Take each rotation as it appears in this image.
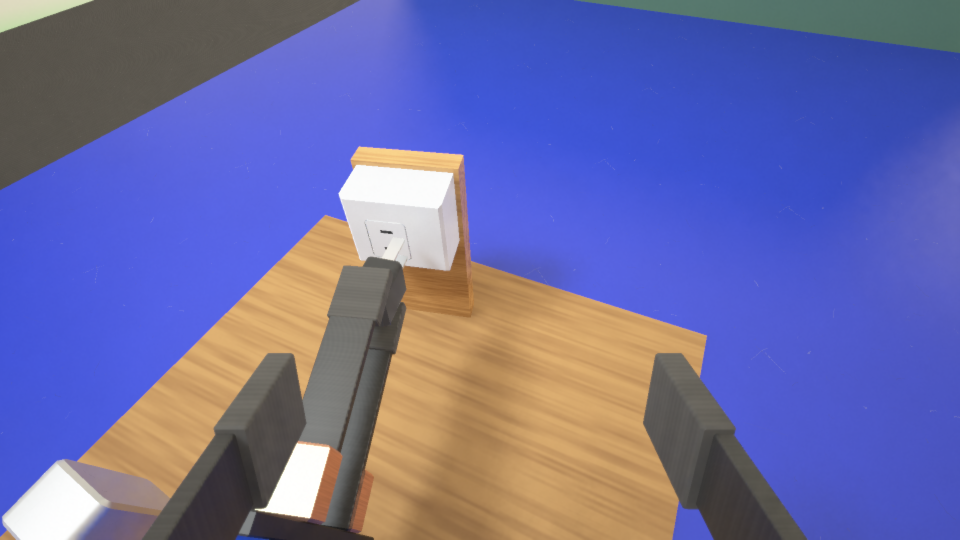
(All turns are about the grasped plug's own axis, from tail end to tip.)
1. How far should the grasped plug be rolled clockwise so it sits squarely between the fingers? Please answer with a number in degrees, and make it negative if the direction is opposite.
-0.7
